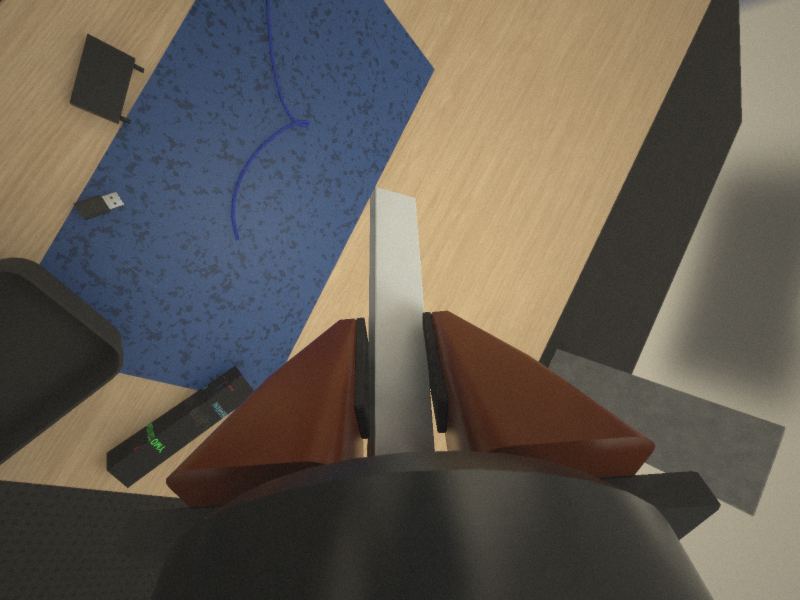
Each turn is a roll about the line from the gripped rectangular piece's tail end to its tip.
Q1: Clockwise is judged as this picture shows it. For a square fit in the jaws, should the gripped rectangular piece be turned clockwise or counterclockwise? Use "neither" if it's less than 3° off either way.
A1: Counterclockwise

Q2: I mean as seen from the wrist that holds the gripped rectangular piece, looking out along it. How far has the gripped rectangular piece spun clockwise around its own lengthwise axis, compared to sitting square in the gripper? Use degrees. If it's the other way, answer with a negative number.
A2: 24.8

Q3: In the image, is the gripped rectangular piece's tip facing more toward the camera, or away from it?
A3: Away
